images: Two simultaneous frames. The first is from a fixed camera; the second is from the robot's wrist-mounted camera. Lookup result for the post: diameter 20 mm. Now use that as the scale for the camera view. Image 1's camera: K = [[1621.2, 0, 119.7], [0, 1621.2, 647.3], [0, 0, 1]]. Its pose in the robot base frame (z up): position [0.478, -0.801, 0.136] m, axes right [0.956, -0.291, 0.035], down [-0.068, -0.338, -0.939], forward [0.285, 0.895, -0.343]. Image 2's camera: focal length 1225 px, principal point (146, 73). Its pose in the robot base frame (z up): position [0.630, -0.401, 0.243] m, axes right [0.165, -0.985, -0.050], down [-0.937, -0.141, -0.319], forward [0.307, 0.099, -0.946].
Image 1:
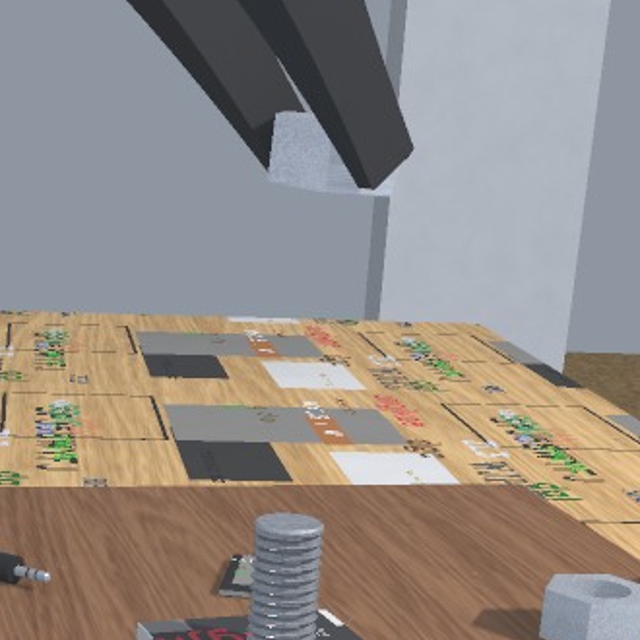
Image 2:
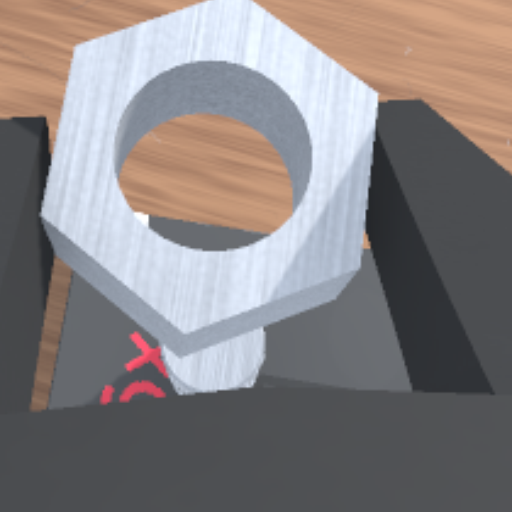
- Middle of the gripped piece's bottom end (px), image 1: (332, 187)
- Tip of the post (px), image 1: (289, 521)
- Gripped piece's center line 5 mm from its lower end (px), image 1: (335, 167)
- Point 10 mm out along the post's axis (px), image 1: (291, 486)
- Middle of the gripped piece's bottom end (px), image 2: (204, 197)
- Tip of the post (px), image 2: (212, 340)
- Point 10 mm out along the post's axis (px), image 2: (212, 334)
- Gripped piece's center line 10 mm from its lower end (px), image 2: (209, 172)
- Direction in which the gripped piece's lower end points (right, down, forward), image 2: [0.00, 0.36, 0.93]
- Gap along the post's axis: 9.02 cm
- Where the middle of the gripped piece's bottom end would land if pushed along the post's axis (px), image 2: (206, 306)
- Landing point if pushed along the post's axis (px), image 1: (306, 518)

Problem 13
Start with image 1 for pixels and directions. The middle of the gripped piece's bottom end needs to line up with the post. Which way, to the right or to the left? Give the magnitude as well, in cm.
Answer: Left, 0.47 cm

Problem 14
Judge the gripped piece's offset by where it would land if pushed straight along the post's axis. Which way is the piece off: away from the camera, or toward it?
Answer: away

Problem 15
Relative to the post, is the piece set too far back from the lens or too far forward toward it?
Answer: Too far back from the lens, 4.2 mm.

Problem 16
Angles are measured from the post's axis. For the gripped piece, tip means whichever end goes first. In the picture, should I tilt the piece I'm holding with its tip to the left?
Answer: No

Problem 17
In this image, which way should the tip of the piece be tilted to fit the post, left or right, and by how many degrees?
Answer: Right, 4 degrees

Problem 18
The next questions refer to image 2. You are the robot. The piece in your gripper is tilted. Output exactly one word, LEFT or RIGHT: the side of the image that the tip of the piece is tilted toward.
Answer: LEFT

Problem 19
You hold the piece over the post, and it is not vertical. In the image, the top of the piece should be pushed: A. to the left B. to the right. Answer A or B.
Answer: A
